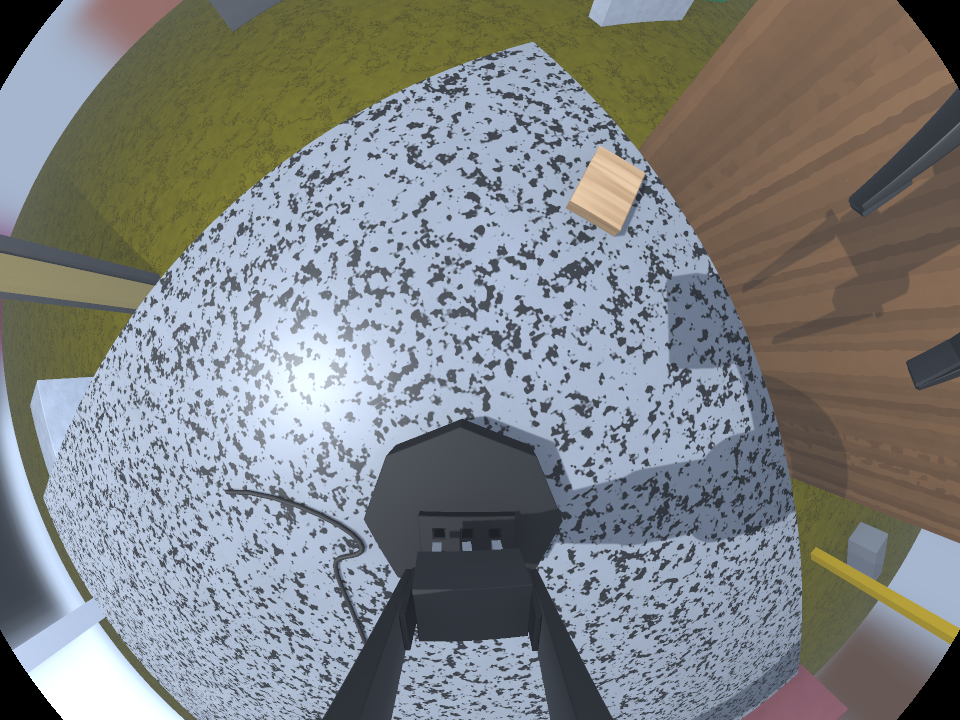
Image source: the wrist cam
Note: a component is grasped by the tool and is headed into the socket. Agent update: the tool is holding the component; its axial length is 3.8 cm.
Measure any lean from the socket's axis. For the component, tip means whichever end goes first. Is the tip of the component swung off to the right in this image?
No.
